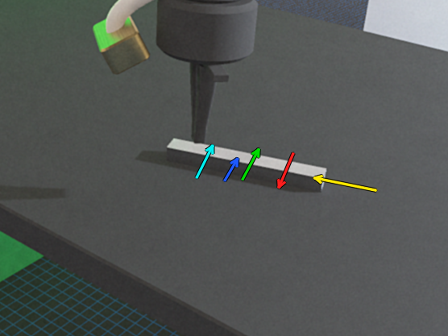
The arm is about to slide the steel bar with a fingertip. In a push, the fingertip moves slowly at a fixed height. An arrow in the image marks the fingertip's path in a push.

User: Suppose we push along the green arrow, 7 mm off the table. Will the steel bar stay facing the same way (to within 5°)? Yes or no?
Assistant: No
